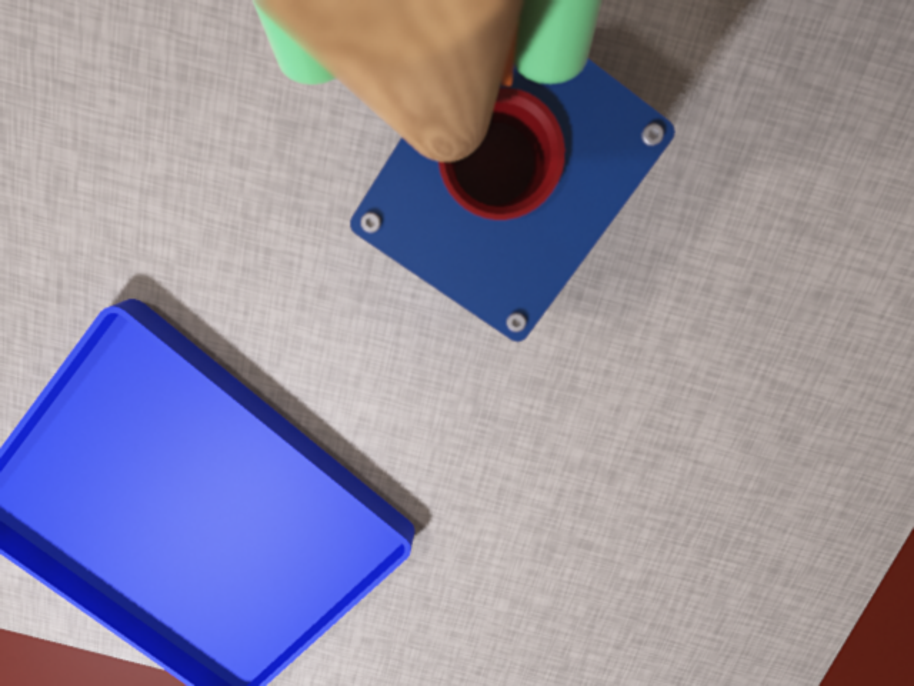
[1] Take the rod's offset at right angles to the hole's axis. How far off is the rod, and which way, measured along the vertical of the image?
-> 8.6 mm toward the top
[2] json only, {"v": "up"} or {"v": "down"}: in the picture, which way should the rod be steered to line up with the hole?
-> {"v": "down"}
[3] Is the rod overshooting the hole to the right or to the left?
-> left
